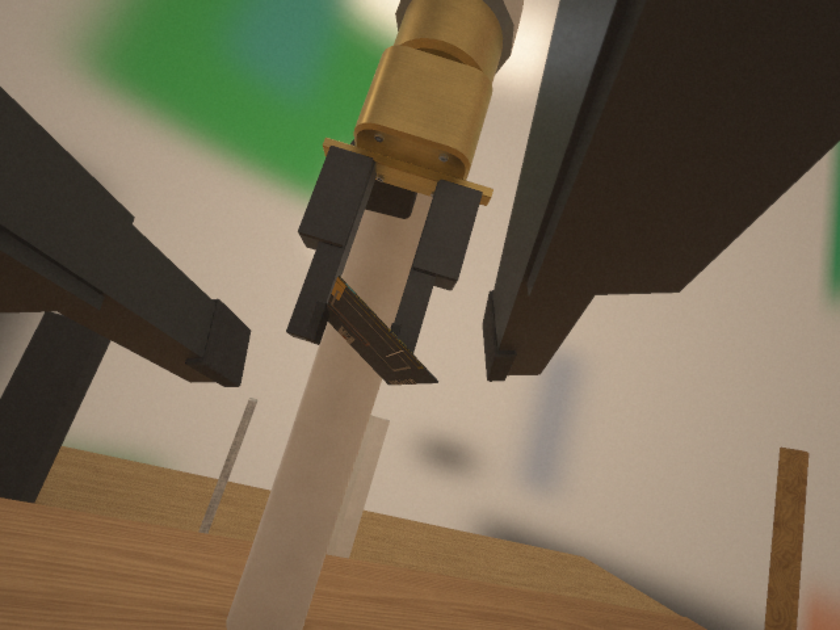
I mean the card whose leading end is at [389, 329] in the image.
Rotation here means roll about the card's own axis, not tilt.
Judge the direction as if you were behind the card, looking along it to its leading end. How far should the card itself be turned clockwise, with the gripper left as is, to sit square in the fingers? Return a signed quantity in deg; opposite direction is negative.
28.2
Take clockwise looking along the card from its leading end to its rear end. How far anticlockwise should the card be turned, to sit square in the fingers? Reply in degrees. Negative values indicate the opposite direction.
28.2
